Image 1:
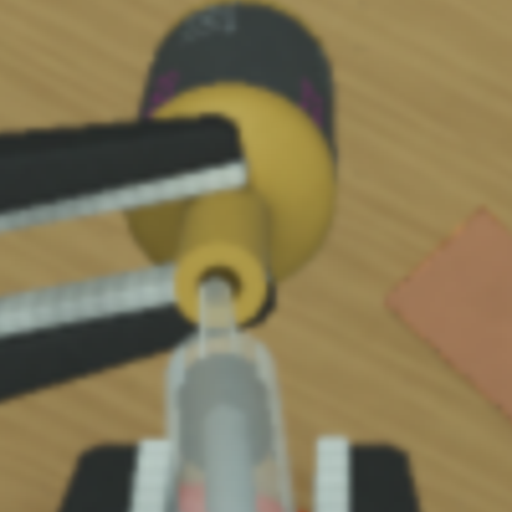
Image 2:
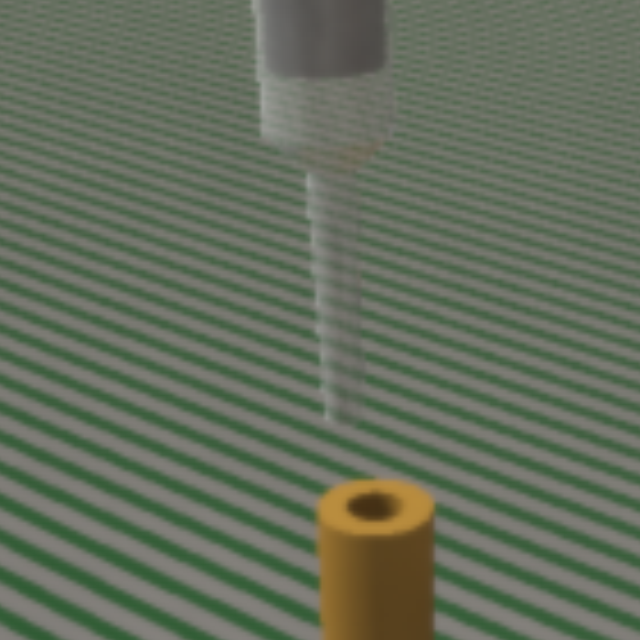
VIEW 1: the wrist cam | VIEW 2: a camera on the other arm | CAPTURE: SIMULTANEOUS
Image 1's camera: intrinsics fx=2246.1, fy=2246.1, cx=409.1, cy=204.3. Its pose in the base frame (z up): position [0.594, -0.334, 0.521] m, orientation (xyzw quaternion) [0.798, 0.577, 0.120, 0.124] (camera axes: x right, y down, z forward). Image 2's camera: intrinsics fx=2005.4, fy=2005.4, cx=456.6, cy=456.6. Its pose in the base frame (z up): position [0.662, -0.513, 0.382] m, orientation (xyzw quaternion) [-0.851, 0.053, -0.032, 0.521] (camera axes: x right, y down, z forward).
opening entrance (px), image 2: [375, 506]
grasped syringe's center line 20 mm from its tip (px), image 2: [331, 174]
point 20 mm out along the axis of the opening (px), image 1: [211, 364]
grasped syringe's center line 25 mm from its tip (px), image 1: [222, 386]
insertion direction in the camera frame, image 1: [-0.04, -0.34, 0.94]

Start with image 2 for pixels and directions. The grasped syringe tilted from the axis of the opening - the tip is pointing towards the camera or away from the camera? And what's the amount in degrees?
4 deg towards

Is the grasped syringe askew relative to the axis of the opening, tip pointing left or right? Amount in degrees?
1 deg right
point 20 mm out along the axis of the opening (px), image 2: [370, 279]
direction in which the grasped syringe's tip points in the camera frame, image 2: [0.03, 0.92, 0.40]
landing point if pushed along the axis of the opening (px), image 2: [347, 504]

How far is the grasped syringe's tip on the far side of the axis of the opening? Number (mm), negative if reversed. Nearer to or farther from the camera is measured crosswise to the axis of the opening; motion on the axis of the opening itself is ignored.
0.5
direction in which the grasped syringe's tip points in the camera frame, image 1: [-0.11, -0.30, 0.95]
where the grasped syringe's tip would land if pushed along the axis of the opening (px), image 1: [218, 265]
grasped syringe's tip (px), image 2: [344, 418]
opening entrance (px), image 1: [219, 286]
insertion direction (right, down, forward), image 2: [0.00, 0.89, 0.46]
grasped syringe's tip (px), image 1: [215, 293]

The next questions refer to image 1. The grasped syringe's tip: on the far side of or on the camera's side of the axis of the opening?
camera's side

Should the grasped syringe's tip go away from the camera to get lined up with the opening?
yes

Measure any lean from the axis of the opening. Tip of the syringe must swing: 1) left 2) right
2

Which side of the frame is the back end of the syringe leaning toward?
Right
